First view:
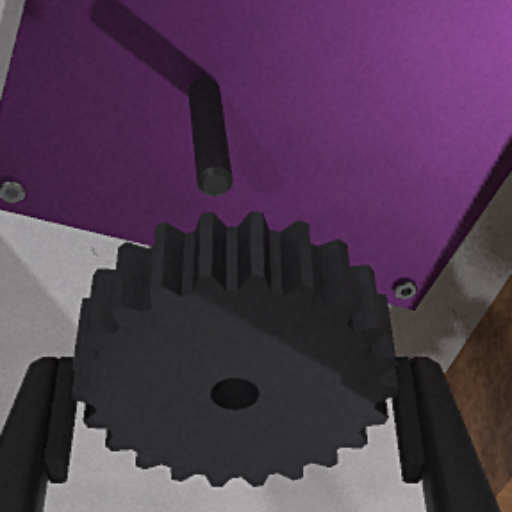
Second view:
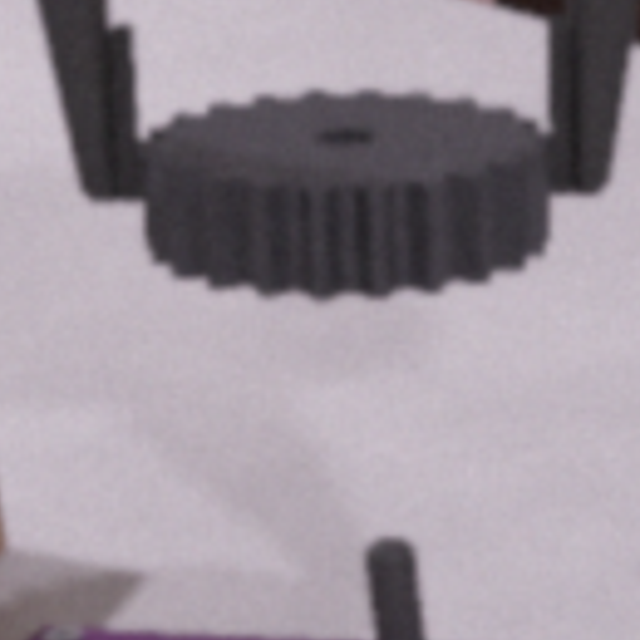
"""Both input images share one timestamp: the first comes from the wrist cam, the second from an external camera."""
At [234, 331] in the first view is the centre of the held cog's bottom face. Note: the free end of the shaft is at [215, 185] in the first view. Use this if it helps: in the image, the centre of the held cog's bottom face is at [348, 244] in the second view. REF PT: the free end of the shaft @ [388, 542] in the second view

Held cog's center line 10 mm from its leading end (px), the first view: [234, 388]
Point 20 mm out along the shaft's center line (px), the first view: [225, 271]
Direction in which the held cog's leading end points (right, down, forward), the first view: [0.00, -0.76, 0.65]
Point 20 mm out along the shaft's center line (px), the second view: [365, 359]
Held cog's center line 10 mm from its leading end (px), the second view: [344, 145]
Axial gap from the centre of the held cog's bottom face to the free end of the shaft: 32 mm
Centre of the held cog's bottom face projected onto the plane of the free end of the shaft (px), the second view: [385, 542]
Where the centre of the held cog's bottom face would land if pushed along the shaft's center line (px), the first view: [217, 185]

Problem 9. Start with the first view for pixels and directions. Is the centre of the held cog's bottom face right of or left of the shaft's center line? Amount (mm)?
0 mm

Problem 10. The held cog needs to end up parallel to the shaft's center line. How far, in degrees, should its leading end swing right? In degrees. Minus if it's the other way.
-5.0

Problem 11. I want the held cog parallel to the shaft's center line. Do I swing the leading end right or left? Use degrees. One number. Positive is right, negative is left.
-5.0

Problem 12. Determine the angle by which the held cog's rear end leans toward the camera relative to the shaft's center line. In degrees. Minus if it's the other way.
-1.2
